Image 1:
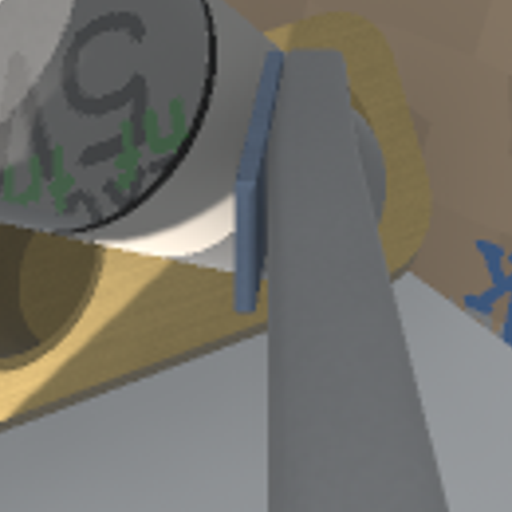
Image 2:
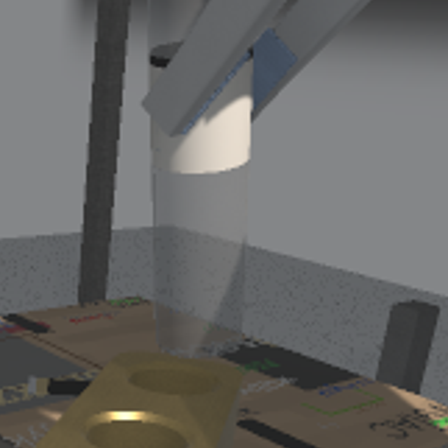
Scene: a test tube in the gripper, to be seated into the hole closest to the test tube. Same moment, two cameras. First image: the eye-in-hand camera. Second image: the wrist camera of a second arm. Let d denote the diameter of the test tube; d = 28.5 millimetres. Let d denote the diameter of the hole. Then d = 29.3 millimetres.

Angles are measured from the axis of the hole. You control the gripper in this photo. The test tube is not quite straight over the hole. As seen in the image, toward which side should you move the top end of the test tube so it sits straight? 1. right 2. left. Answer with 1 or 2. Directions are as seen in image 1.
1

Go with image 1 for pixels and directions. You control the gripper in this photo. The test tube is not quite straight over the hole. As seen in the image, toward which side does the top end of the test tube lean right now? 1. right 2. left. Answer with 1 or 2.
2

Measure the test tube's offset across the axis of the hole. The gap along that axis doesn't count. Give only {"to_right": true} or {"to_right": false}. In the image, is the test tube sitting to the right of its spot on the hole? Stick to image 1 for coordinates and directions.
{"to_right": true}

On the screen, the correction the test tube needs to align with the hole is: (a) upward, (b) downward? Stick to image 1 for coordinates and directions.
(a) upward
